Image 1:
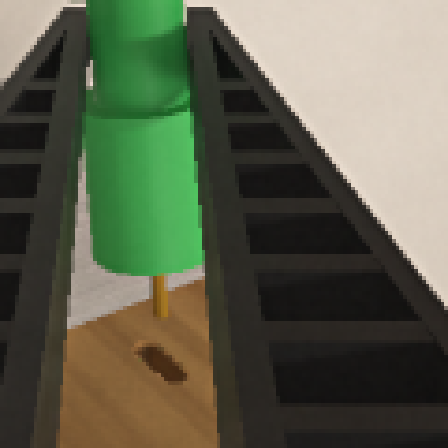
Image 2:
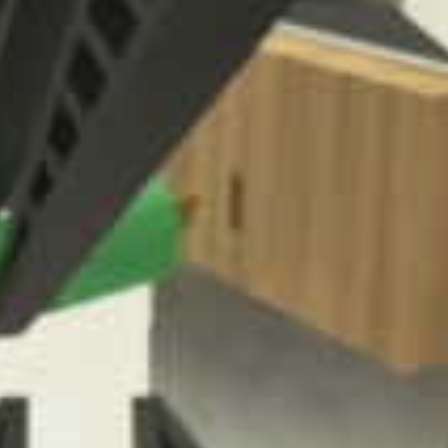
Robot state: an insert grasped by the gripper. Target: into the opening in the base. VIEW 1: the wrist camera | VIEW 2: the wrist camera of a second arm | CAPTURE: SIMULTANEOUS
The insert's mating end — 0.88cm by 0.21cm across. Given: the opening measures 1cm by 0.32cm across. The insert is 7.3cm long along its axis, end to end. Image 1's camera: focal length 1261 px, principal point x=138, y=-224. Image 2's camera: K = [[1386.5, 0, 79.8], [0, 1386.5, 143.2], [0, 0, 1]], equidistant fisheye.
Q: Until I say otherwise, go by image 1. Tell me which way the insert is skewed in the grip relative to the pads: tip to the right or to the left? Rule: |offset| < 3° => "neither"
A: right
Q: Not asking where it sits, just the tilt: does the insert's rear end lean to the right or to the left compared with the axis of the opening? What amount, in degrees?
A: 4° left
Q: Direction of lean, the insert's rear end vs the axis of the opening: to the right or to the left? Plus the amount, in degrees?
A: 4° left
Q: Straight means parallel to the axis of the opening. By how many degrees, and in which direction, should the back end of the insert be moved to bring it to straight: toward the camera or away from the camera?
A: 5°, toward the camera
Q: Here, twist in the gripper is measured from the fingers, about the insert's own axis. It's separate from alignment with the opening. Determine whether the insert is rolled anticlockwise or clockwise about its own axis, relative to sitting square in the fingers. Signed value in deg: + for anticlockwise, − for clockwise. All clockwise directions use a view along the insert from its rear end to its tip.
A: 2
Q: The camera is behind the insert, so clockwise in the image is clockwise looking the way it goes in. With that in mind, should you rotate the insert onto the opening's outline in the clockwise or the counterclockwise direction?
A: Rotate it in the counterclockwise direction.
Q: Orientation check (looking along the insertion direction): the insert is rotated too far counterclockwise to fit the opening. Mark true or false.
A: False
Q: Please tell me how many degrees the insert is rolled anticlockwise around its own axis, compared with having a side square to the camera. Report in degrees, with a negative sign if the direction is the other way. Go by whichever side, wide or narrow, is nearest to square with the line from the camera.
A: 0
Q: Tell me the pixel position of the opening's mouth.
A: x=160, y=361
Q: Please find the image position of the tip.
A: x=160, y=304
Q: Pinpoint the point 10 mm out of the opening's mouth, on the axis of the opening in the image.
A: x=159, y=293
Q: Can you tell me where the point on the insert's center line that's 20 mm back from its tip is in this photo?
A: x=148, y=160
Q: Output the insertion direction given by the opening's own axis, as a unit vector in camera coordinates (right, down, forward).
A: [0.02, 0.99, 0.15]
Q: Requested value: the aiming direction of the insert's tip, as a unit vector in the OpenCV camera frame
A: [0.08, 1.00, 0.05]
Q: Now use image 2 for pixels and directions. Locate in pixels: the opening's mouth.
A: x=234, y=203
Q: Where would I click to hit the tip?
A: x=191, y=209
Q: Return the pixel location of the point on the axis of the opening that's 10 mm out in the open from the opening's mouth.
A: x=182, y=211
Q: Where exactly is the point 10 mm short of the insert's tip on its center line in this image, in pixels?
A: x=138, y=225
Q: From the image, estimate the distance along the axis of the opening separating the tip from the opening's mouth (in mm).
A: 8.3
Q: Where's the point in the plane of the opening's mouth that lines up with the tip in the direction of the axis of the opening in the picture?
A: x=234, y=202
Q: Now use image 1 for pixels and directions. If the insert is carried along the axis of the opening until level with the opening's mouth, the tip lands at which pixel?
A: x=161, y=361
